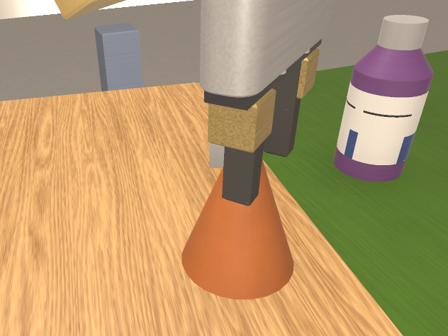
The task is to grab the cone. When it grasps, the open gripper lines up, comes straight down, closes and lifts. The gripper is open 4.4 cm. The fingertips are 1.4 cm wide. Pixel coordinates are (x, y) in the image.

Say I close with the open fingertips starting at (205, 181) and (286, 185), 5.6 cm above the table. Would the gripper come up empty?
No
